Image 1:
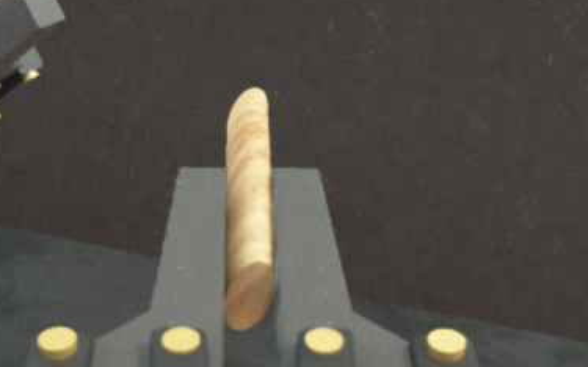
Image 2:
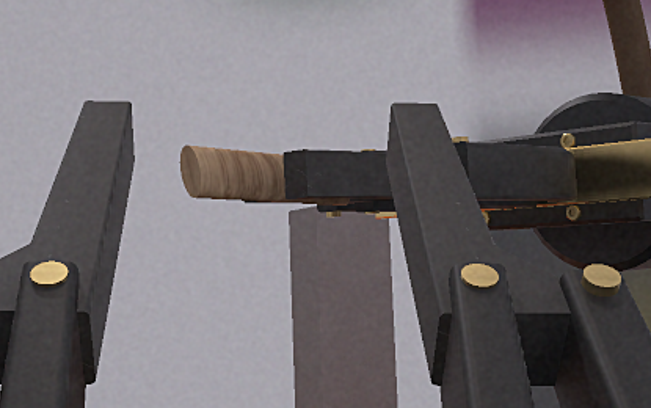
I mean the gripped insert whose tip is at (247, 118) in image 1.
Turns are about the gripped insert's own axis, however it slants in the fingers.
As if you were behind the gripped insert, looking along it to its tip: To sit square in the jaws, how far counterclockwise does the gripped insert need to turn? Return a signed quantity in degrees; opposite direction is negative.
17
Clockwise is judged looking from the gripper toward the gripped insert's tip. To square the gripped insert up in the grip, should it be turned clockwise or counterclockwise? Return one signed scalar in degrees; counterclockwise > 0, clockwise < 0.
17
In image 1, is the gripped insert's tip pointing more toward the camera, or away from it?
Away
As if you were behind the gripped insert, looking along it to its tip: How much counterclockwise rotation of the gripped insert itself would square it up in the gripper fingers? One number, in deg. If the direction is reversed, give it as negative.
17
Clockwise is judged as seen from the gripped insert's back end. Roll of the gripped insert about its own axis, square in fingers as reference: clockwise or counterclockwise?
Clockwise
